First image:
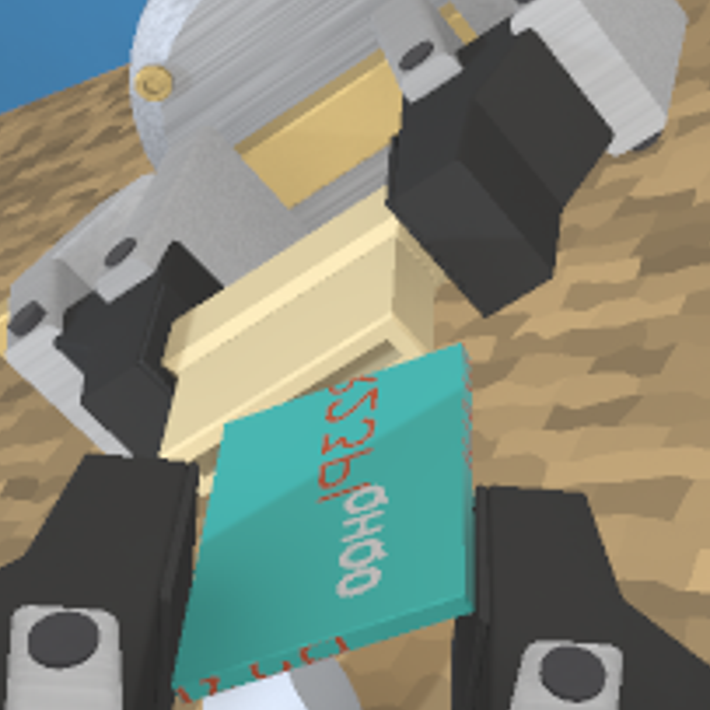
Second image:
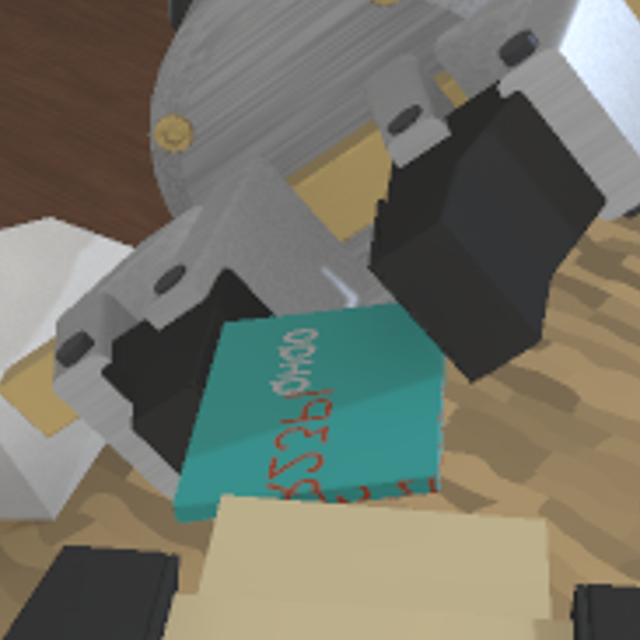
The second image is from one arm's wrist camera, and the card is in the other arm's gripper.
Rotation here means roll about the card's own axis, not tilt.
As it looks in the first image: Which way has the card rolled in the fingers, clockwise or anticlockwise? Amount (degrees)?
anticlockwise, 29°
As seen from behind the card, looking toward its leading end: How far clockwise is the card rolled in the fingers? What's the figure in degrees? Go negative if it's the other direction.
-29
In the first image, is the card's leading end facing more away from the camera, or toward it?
away
